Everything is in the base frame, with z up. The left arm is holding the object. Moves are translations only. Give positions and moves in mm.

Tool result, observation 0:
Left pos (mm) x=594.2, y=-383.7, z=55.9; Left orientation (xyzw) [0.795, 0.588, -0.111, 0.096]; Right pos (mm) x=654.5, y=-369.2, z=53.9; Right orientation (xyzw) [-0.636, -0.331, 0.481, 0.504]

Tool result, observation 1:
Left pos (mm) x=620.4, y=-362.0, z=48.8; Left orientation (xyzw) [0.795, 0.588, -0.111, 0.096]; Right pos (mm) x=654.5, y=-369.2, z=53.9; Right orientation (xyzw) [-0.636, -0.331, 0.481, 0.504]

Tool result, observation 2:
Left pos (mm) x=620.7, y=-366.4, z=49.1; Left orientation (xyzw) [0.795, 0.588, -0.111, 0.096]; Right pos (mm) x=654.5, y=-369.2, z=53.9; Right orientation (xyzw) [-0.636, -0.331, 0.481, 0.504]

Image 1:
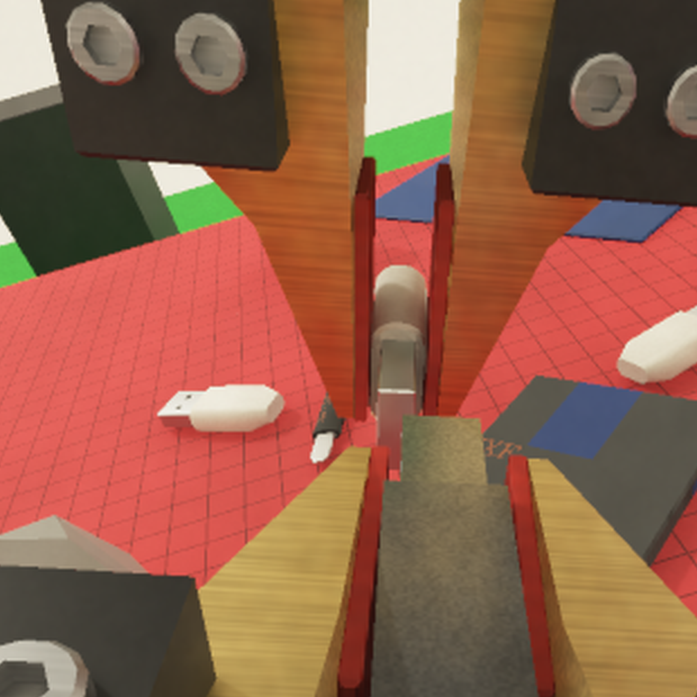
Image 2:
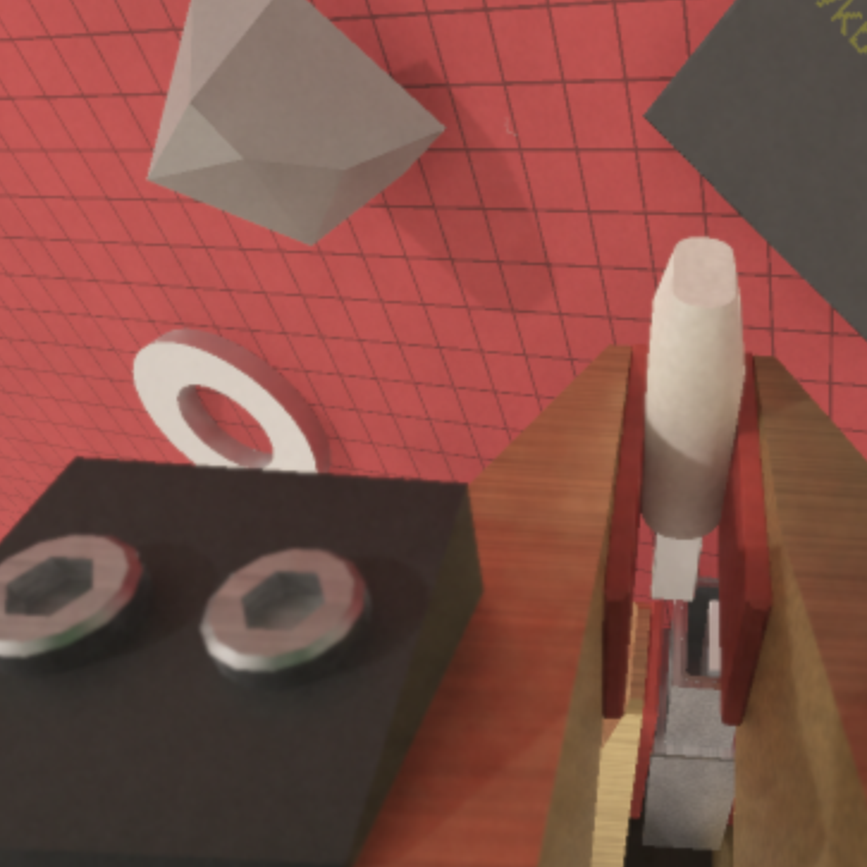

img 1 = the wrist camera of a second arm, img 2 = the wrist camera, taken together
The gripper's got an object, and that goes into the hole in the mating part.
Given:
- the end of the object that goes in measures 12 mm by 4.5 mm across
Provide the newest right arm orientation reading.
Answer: [-0.636, -0.331, 0.481, 0.504]
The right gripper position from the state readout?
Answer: x=654.5, y=-369.2, z=53.9
